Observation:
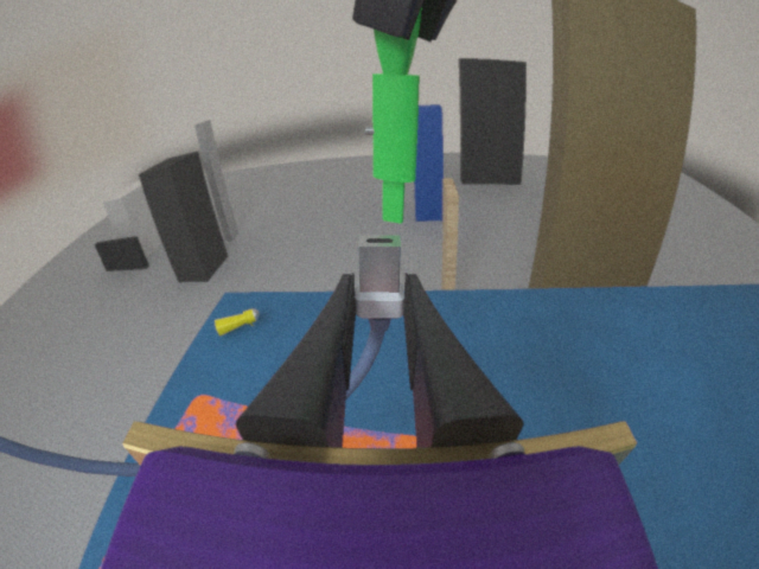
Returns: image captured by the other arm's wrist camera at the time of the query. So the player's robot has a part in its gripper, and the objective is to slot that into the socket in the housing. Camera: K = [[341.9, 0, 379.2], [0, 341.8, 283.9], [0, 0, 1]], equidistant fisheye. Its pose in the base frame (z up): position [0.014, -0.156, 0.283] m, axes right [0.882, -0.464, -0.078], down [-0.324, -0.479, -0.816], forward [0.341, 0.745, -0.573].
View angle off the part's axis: 61 degrees
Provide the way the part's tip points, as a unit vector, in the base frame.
[-0.04, 0.10, -0.99]
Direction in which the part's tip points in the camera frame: [0.00, 0.77, 0.63]
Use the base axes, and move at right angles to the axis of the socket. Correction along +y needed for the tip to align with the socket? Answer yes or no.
No
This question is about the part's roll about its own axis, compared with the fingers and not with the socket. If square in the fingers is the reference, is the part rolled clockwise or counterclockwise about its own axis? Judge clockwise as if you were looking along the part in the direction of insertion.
Counterclockwise
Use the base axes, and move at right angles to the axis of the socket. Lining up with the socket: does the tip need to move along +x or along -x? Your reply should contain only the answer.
-x
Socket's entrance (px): (379, 240)
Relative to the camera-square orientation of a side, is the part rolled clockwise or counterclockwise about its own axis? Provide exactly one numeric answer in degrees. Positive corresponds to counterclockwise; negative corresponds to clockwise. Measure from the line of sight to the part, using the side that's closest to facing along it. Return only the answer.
-16
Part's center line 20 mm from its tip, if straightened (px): (394, 153)
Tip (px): (393, 220)
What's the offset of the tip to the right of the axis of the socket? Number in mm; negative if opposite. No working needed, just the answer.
3.6
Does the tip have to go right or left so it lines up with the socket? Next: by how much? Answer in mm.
3.6 mm left
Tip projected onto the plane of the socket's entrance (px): (393, 221)
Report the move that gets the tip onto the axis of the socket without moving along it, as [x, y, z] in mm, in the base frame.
[-9.0, -8.7, 0.3]
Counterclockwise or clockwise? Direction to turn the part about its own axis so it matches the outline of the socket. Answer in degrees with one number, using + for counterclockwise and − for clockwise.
17
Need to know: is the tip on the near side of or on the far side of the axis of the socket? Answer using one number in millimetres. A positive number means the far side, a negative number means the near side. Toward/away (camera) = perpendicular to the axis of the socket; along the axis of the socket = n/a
12.0
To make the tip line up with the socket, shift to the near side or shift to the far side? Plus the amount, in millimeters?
12.0 mm to the near side
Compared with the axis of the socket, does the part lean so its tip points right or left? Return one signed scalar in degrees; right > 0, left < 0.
0
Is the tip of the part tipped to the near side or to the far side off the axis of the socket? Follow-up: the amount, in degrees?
4 degrees to the far side
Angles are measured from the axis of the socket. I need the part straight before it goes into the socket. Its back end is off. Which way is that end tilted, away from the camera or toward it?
Toward the camera.
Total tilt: 4 degrees
